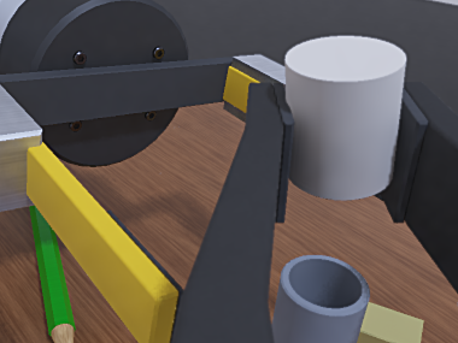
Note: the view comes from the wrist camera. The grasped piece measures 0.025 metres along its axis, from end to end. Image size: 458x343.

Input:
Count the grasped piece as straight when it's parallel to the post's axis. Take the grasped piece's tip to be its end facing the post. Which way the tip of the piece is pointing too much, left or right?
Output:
It points too much to the right.
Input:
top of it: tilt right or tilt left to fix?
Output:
right
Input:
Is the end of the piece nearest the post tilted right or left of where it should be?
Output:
right
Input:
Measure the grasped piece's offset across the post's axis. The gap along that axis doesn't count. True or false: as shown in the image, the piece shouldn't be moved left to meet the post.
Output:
True
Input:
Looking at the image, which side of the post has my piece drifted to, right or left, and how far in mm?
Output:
Left, 2.3 mm
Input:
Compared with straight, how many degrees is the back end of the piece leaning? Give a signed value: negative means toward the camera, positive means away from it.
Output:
-5°
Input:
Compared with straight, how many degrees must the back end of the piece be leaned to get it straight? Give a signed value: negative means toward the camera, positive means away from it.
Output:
+5°
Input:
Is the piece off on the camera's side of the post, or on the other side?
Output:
the other side
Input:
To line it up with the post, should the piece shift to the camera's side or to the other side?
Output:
the camera's side
